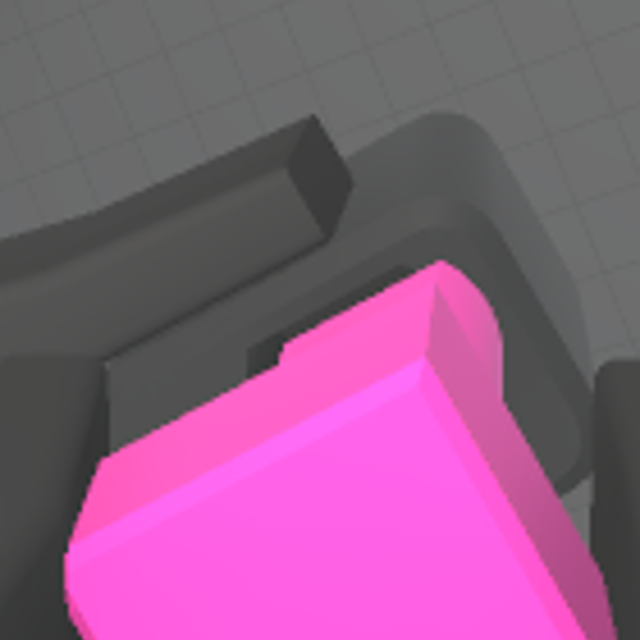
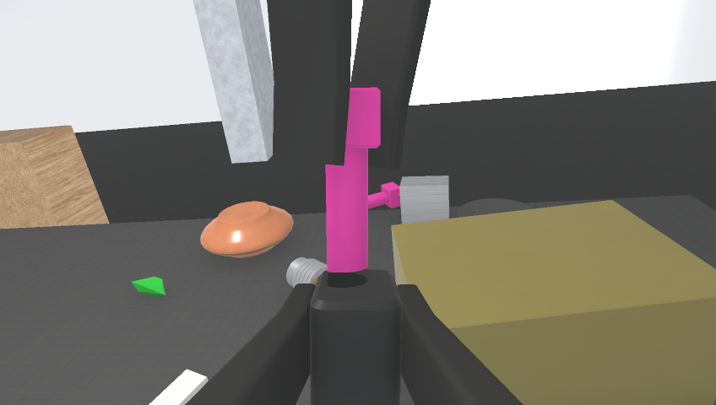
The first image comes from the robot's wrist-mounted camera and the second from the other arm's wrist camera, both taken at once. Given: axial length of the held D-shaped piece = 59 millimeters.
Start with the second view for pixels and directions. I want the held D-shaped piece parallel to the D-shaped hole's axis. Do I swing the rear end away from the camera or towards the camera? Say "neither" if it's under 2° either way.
neither
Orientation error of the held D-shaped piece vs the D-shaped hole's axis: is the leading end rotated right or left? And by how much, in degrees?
0.7° right
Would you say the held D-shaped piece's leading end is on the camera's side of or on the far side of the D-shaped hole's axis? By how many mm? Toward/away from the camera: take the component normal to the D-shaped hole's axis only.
3.7 mm to the far side
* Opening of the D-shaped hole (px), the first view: (355, 361)
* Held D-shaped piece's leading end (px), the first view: (393, 356)
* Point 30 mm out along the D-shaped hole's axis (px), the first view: (334, 485)
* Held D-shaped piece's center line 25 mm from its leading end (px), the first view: (375, 456)
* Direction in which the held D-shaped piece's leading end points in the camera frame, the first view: [0.07, -0.09, 0.99]
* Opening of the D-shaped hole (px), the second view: (342, 279)
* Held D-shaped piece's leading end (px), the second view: (343, 265)
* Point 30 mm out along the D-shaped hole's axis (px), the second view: (342, 192)
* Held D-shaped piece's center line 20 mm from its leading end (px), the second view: (342, 209)
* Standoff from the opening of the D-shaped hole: 4.0 mm
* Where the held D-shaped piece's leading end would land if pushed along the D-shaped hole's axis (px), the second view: (342, 276)
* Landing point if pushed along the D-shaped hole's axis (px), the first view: (395, 342)
